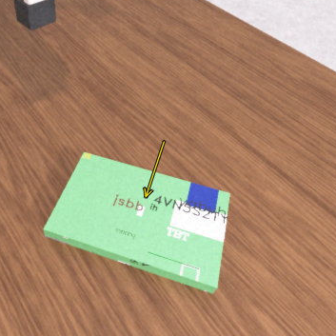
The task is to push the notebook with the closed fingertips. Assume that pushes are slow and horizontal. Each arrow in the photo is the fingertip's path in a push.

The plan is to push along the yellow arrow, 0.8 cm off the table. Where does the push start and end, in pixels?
From (164, 141) to (145, 196)

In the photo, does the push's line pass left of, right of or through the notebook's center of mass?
Through it

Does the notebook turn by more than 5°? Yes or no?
No
